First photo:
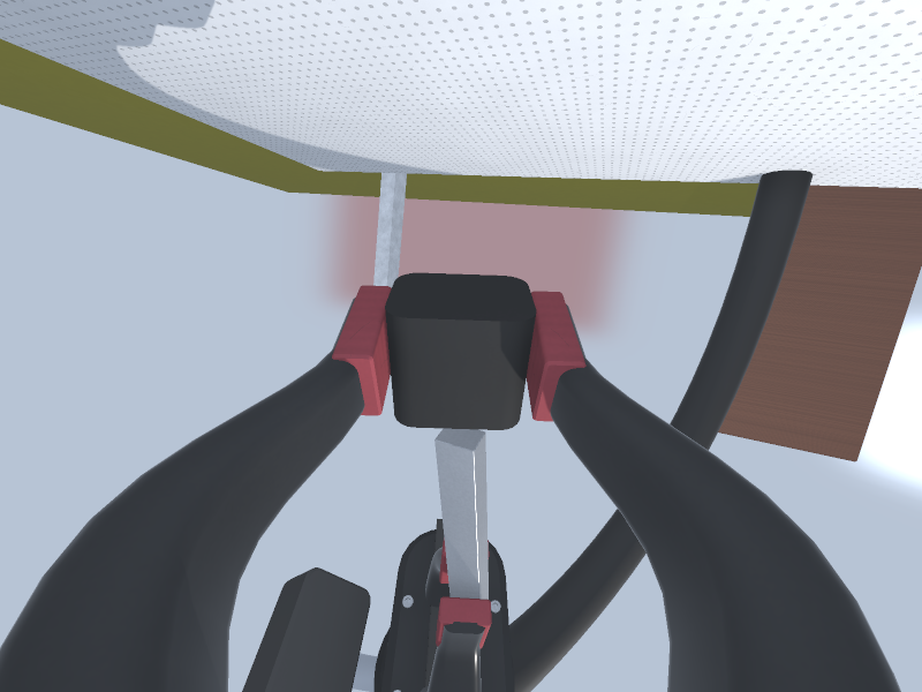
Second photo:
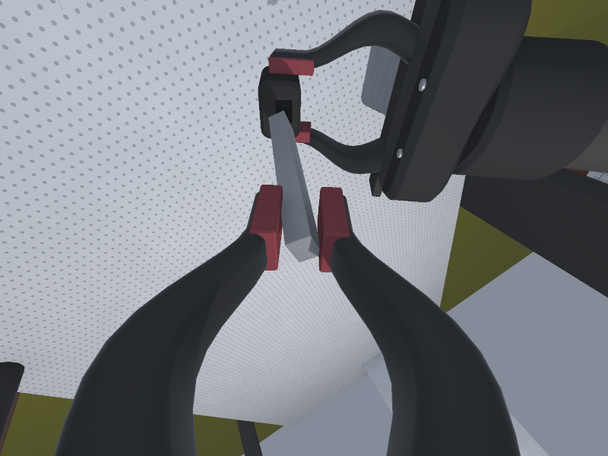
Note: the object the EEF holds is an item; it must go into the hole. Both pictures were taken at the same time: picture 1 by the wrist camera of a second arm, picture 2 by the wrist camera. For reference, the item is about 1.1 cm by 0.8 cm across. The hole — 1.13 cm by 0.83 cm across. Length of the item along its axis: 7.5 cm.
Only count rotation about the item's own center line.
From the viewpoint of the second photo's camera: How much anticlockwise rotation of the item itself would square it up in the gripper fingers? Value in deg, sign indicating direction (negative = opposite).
-23.7
